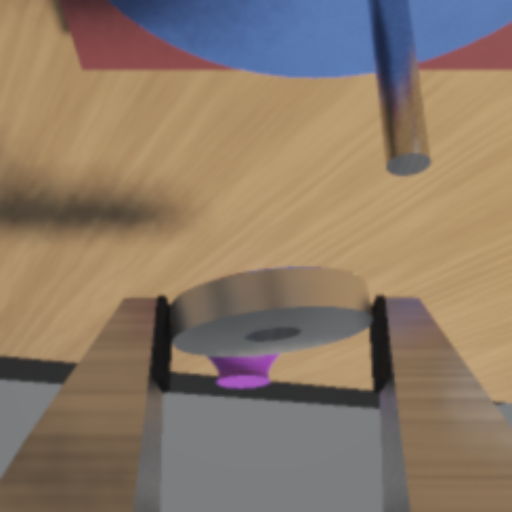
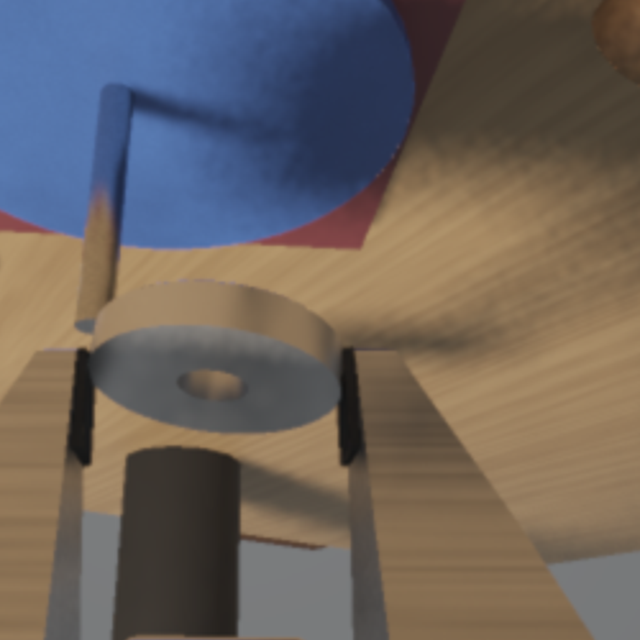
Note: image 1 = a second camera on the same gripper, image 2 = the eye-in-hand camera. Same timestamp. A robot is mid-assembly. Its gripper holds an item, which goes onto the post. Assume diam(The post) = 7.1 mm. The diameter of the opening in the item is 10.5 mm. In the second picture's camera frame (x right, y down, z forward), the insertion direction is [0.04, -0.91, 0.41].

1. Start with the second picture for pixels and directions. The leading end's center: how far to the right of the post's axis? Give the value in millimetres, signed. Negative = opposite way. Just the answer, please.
+20.3
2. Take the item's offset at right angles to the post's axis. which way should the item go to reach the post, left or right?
left
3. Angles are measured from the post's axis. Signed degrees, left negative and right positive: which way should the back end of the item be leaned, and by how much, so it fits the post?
+4.9°
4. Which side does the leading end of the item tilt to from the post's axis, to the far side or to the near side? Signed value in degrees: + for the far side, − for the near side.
+3.4
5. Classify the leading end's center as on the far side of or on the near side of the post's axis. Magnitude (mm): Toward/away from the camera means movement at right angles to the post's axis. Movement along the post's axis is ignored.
26.2 mm to the near side
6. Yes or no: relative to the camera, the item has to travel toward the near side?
No
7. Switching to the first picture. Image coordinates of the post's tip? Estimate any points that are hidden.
[408, 165]
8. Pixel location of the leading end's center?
[268, 299]
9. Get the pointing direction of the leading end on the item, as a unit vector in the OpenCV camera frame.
[-0.11, -0.95, 0.29]
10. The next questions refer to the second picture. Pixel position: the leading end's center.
[217, 344]
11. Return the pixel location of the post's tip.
[94, 327]
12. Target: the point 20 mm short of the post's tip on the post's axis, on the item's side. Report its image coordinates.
[83, 433]
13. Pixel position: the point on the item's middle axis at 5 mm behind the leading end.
[214, 375]
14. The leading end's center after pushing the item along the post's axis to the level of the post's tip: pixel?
[220, 266]
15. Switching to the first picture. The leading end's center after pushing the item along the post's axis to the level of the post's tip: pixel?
[266, 234]
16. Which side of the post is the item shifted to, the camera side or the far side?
The far side, 21.3 mm.
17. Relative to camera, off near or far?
Far
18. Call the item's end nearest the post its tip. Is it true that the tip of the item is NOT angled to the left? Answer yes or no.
no
